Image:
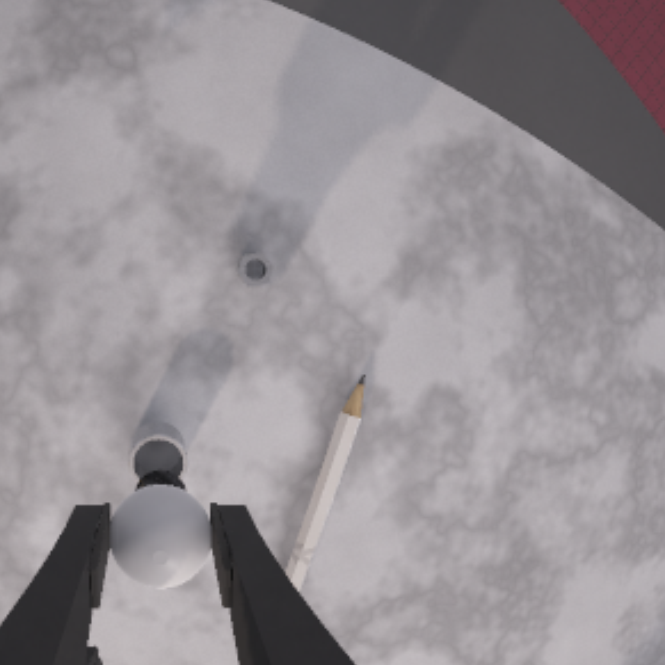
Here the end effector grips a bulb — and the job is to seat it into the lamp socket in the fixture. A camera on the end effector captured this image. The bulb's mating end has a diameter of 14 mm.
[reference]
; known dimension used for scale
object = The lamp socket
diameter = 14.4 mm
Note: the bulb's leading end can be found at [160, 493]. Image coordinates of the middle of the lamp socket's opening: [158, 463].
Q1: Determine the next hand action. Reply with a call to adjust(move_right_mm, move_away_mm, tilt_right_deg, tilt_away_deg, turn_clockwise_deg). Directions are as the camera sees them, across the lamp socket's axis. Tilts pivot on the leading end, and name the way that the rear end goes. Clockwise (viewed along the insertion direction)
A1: adjust(-0.1, -3.4, 1, 0, 0)

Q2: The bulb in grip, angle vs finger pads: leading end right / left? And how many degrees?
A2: 0 degrees
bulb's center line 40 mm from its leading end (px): [160, 557]
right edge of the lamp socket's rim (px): [183, 462]
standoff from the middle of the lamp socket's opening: 17 mm
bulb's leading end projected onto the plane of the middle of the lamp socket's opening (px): [159, 474]
